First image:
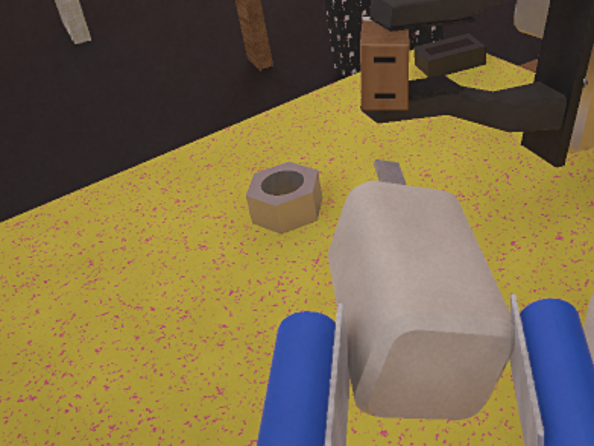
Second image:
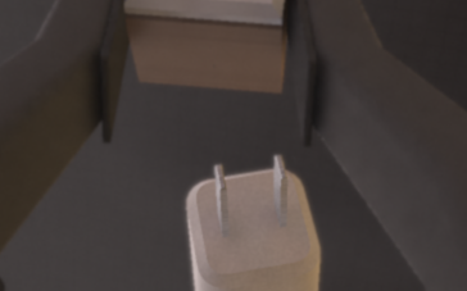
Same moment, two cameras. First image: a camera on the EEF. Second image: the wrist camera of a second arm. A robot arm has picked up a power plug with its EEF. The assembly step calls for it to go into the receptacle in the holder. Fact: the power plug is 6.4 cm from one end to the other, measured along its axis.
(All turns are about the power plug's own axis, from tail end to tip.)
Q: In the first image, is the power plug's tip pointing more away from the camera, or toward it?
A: away
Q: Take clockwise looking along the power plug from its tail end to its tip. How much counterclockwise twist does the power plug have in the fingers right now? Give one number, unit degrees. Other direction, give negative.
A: -21
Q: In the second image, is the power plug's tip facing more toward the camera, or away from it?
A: toward
